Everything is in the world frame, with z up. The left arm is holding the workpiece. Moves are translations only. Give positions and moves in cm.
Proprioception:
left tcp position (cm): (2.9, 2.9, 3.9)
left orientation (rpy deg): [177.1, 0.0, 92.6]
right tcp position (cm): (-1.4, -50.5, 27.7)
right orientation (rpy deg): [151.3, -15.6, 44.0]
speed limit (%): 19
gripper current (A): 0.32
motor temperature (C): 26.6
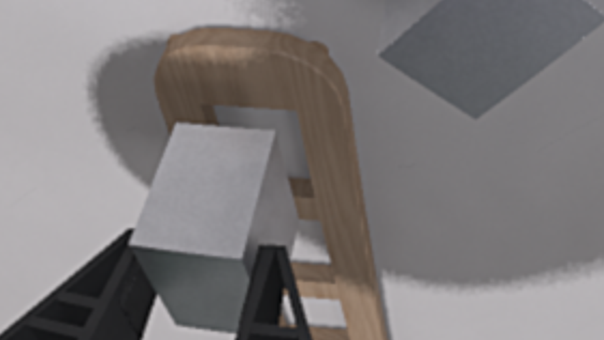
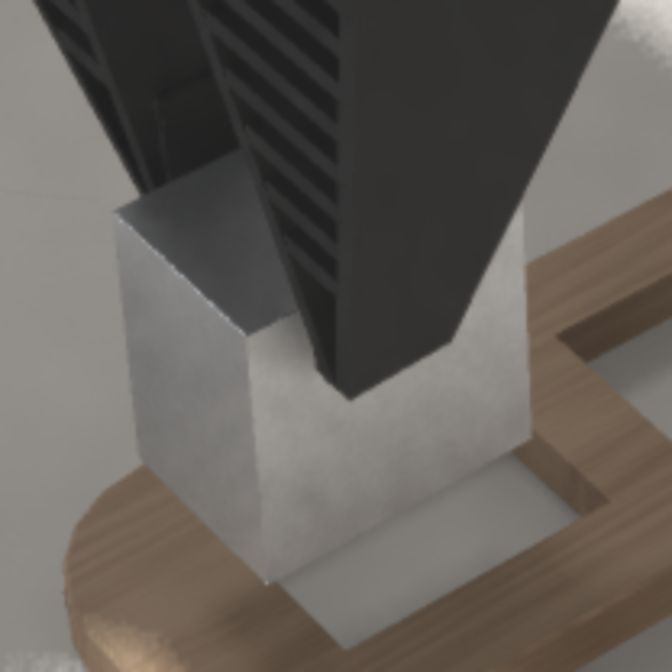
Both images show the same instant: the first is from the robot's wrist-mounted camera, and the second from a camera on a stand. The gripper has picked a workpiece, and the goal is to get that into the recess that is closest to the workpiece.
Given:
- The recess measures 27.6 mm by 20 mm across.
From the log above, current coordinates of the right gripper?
(-1.4, -50.5, 27.7)

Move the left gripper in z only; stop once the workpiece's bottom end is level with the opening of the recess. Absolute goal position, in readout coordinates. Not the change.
(2.9, 2.9, 2.7)

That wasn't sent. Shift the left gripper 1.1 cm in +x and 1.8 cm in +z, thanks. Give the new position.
(4.0, 2.9, 5.7)
